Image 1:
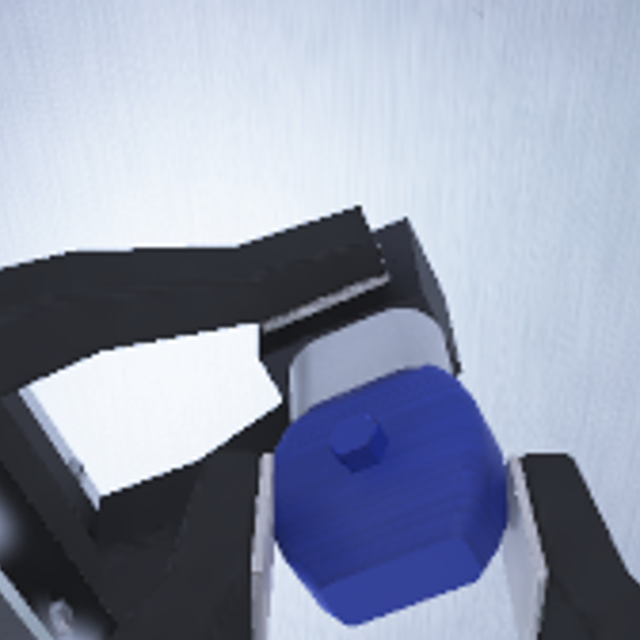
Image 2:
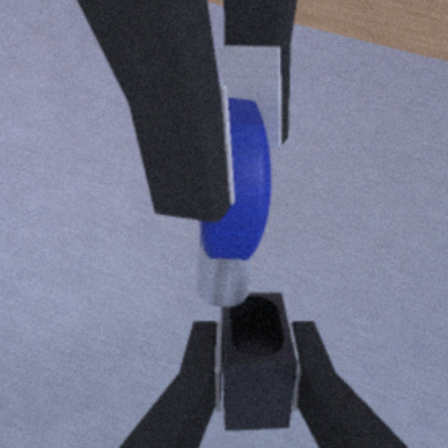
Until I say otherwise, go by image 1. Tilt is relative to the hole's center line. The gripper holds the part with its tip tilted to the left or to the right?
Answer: The tip is tilted to the left.
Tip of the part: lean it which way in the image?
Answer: Right
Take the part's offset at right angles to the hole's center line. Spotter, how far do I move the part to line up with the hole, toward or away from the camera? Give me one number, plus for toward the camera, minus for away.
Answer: -9.5 mm
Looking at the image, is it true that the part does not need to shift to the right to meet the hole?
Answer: Yes
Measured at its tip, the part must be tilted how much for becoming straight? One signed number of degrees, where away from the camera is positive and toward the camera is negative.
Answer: +5°
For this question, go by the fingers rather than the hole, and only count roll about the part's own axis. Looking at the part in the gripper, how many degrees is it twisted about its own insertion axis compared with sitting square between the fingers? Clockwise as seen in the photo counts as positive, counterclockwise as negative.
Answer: -26°
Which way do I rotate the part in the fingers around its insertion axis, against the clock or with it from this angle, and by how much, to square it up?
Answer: With the clock, 26°
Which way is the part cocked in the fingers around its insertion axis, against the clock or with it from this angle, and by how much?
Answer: Against the clock, 26°
